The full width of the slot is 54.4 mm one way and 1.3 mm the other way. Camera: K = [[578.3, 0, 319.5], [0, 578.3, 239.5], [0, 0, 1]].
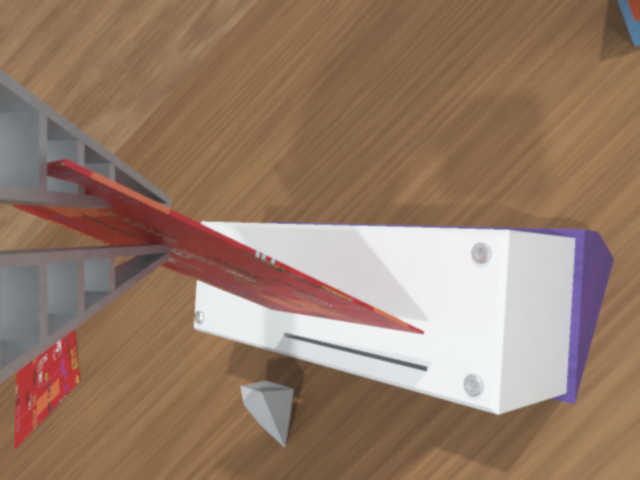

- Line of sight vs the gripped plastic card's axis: 44 degrees

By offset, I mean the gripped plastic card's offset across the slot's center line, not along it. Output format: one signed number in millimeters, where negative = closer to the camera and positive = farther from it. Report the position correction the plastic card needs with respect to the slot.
7.5

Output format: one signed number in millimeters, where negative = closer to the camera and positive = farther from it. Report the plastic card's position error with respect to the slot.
-7.5

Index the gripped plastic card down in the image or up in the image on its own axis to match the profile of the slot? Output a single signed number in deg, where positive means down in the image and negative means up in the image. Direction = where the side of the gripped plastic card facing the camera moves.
1

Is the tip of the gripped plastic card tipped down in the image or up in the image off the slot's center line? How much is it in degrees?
Down, 18 degrees
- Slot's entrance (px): [346, 349]
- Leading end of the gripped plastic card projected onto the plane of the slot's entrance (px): [363, 317]
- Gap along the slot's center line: 0.0097 m

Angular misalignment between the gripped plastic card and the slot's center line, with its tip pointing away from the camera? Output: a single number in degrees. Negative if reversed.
4

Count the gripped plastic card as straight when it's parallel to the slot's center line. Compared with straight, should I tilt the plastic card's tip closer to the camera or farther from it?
Closer to the camera.
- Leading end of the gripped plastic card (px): [338, 319]
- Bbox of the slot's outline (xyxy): [285, 332, 424, 371]

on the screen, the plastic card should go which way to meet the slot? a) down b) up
a

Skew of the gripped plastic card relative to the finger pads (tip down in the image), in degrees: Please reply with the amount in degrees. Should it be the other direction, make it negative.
22
